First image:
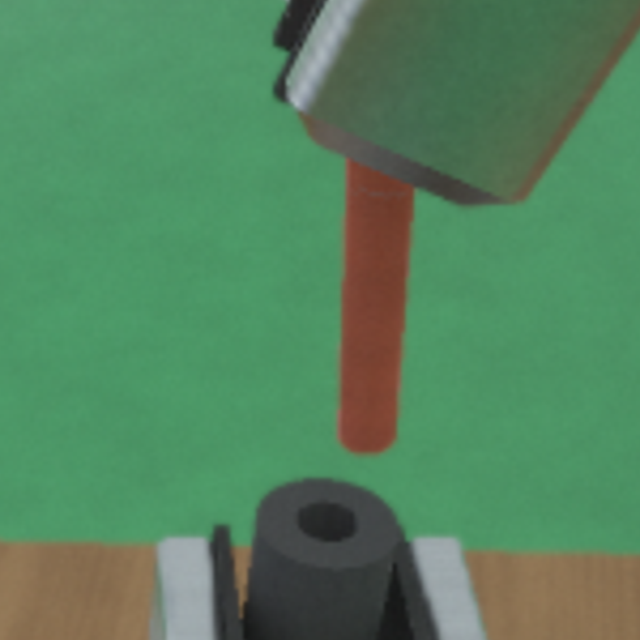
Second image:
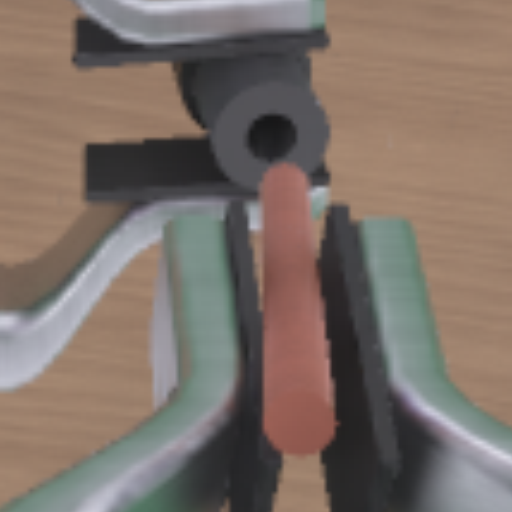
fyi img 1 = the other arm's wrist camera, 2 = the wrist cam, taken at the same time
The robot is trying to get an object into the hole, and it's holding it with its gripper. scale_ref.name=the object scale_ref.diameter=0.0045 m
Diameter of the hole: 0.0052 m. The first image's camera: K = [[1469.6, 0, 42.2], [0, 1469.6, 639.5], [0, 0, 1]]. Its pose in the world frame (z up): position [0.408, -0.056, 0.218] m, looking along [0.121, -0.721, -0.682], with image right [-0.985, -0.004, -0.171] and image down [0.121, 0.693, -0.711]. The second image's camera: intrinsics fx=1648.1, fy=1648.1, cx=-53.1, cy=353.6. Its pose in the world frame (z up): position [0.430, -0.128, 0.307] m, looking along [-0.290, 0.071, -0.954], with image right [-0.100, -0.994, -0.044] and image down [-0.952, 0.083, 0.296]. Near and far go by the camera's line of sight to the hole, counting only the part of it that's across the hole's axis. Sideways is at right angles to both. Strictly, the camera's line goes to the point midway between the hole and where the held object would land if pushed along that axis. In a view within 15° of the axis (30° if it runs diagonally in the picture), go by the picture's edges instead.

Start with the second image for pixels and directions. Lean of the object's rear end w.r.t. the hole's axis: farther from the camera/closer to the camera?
Closer
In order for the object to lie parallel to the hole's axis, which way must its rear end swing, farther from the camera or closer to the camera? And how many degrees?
Farther, 10°
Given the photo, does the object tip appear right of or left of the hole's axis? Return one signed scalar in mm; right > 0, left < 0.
-1
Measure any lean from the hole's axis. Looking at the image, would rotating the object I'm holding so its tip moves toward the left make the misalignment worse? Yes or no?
No
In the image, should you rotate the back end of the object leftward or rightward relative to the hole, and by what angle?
Rightward, 5°
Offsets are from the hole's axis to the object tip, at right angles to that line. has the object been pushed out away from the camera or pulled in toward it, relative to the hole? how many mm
pushed out away from the camera, 2 mm
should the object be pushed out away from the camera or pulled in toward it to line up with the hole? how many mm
pulled in toward the camera, 2 mm
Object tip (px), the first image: x=366, y=434
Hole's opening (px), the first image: x=327, y=521
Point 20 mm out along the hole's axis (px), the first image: x=364, y=308
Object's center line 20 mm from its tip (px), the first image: x=378, y=220
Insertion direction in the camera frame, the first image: [0.00, 0.72, 0.69]
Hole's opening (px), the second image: x=271, y=137
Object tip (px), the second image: x=284, y=186
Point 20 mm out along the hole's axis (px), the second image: x=304, y=211
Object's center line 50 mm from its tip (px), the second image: x=295, y=362
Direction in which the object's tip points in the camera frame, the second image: [0.17, -0.34, 0.92]
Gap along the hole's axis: 9 mm
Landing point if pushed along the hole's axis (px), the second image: x=271, y=155
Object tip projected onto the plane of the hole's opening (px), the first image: x=350, y=522
